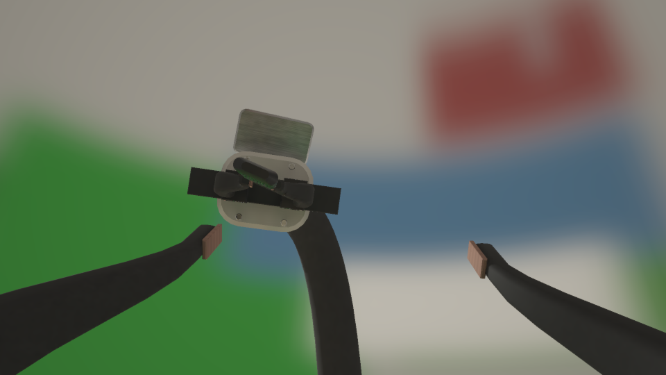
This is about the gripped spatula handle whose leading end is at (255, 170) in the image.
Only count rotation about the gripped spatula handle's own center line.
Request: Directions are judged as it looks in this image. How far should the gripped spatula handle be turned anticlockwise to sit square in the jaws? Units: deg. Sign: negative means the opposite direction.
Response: 16
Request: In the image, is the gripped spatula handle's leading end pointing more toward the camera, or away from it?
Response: toward
